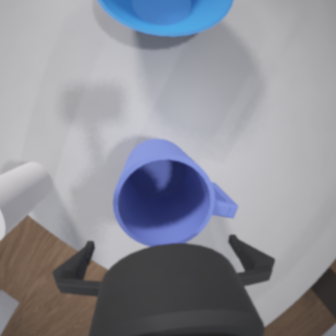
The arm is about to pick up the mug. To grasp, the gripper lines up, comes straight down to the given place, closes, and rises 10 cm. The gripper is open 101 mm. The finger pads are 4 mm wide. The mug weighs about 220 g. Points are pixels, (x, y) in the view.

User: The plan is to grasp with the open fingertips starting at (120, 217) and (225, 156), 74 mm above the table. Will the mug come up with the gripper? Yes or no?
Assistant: Yes
